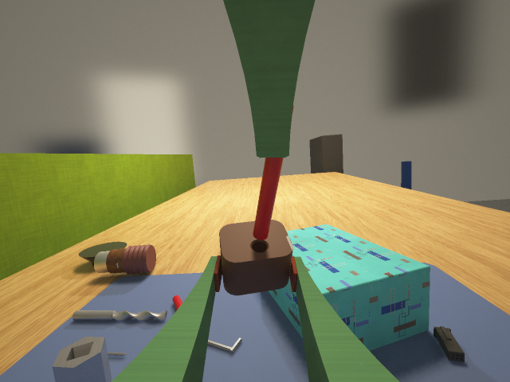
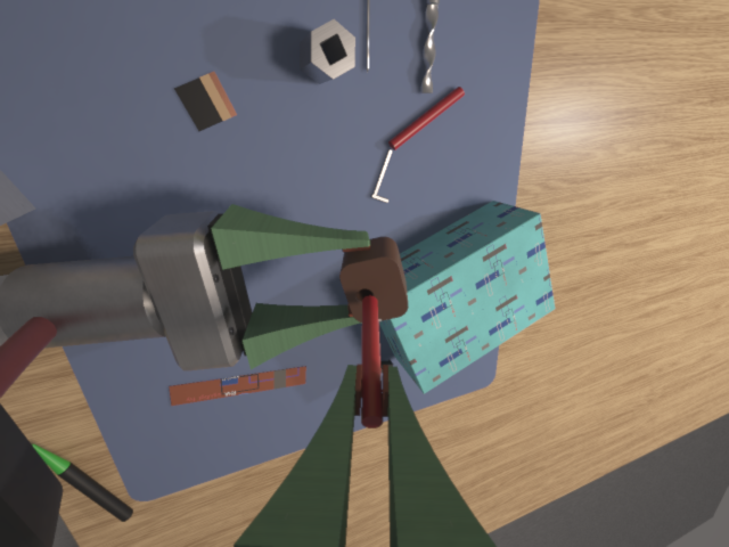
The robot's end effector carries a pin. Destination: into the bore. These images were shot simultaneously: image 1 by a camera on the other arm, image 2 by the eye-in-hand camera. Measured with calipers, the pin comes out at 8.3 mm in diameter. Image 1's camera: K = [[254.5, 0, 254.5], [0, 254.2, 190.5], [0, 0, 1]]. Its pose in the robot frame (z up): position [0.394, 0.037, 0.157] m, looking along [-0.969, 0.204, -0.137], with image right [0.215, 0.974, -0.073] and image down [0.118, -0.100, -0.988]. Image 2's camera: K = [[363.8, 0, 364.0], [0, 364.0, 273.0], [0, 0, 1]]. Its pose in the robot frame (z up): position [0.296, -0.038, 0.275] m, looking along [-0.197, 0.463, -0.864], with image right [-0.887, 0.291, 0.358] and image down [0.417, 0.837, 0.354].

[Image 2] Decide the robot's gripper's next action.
Tilt the pin's back end 2.5 degrees left and 6.0 degrees toward the camera, pivoting on its tip. Move the pin 2.9 mm left. Then slide it straight in.
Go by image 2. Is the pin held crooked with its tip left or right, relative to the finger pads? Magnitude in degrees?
2.3 degrees left
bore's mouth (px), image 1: (259,245)
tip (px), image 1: (260,235)
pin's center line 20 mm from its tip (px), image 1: (265,205)
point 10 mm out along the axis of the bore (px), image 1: (260,231)
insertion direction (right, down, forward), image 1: [-0.02, 0.85, 0.52]
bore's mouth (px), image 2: (364,296)
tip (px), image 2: (369,301)
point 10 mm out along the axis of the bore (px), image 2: (364,306)
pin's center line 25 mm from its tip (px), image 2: (370,335)
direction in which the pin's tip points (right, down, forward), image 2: [0.00, -0.58, 0.81]
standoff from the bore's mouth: 5.2 mm
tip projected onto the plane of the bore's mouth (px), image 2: (370,296)
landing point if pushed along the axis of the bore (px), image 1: (260,242)
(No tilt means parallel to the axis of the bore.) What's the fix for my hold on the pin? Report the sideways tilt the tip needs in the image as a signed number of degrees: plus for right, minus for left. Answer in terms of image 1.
6.2°
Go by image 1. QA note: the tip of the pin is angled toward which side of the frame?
Left
